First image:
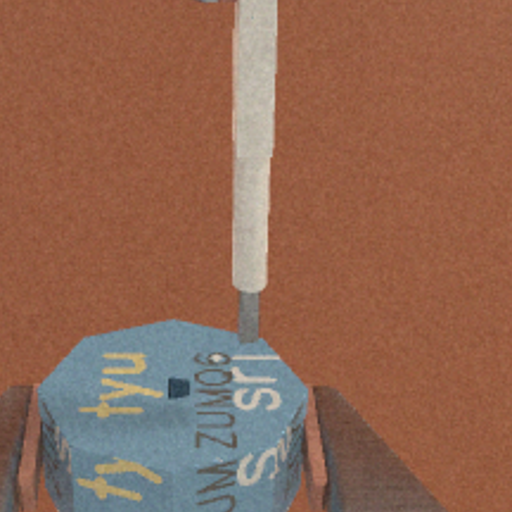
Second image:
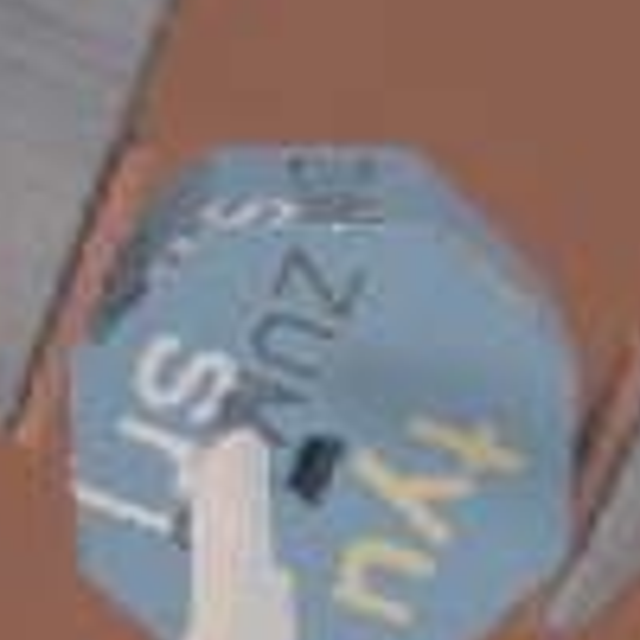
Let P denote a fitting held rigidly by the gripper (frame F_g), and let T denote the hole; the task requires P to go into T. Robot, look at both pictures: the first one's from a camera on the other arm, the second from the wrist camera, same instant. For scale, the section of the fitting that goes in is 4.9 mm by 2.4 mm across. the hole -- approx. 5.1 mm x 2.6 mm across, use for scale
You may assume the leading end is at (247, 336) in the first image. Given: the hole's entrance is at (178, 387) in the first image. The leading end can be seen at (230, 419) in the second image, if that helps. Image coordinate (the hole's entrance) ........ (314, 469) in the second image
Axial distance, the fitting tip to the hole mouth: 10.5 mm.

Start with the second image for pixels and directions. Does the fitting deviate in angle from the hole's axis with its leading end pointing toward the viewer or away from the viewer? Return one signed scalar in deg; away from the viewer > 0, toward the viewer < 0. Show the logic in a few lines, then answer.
Leading end at (230, 419)
20 mm back along its center line: (231, 600)
If it were straight, that would be at (245, 557)
The difference has a component of 41.9 px away from the viewer
At about 16.93 px/mm, that's 41.9 / 16.93 = 2.5 mm
Its back end leans asin(2.5 / 20) = 7° that way, so its leading end points toward the viewer
=> -7
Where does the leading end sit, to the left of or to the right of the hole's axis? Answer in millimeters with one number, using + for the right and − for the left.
-4.7
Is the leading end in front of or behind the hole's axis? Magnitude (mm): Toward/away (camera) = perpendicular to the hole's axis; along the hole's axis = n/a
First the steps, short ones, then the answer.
The second image: leading end at (230, 419), hole at (314, 469)
The first image: leading end at (247, 336), hole at (178, 387)
Let g be the gap along the axis, d the offset away from the second image's camera, and s the offset to the right in the second image
s ≈ -4.7 mm
In the second image it looks -3.7 mm out along the axis: 0.39 g + 0.92 d + 0.03 s = -3.7
In the first image it looks 6.1 mm out along the axis: 0.83 g + 0.48 d - 0.28 s = 6.1
Solving: g = 10.6 mm, d = -8.4 mm
=> In front, 8.4 mm
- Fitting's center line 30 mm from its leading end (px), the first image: (253, 74)
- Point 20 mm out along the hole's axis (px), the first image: (179, 243)
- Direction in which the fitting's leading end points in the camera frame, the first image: [-0.01, 0.88, 0.48]
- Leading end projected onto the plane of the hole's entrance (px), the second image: (223, 357)
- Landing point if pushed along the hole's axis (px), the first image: (244, 408)
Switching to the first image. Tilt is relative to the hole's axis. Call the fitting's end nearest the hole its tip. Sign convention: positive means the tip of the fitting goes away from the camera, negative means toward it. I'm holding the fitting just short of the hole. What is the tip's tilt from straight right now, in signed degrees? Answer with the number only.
-8
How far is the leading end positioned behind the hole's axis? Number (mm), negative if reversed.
-4.5
